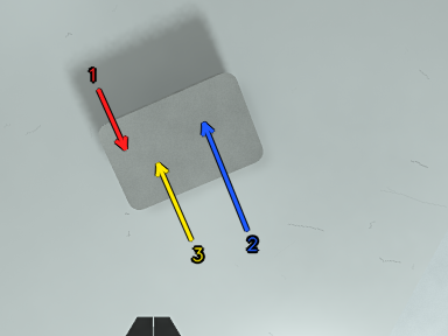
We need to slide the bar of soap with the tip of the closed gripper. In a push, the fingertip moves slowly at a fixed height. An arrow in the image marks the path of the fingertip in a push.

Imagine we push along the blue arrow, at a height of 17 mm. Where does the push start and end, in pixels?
From (246, 229) to (204, 124)

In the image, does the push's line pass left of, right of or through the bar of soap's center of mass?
Right of it

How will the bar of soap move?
It slides, and turns counterclockwise by about 35° (seen from above).
